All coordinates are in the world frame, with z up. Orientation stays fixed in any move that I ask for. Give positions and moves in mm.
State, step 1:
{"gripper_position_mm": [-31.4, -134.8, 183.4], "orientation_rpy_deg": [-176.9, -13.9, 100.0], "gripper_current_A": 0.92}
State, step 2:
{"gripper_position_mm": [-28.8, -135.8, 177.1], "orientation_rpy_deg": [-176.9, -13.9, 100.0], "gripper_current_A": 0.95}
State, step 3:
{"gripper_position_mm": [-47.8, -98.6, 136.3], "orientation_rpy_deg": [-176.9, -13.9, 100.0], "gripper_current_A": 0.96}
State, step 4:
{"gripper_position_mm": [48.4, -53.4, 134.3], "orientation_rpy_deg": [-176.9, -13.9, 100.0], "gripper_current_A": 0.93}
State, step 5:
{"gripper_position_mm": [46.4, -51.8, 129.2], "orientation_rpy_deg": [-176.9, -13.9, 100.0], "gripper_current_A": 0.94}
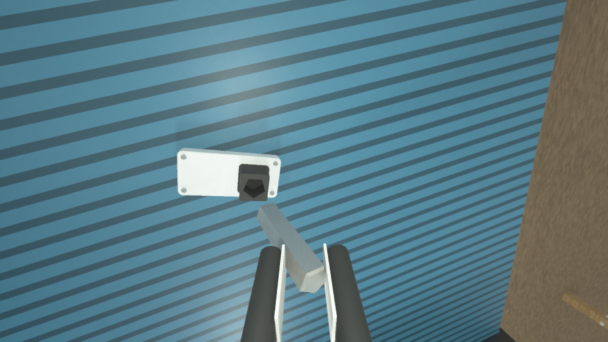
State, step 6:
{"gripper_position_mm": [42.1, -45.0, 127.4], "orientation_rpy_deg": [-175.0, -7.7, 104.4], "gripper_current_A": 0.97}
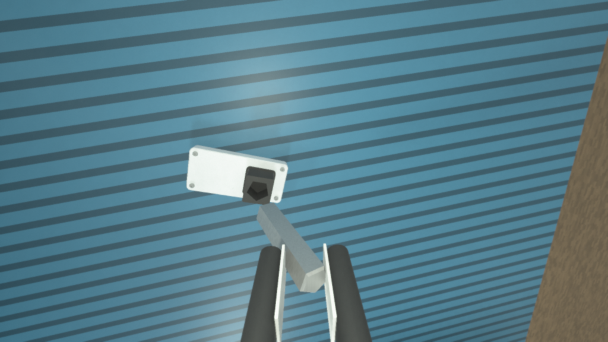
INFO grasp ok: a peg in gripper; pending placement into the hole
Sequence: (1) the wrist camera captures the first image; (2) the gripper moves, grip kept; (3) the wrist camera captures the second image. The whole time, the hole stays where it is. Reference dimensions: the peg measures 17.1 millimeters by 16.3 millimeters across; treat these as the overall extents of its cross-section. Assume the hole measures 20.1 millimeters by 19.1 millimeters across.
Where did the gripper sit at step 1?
[-31.4, -134.8, 183.4]
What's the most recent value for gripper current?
0.97 A
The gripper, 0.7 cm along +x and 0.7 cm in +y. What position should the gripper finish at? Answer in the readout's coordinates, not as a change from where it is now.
[49.1, -38.0, 127.4]
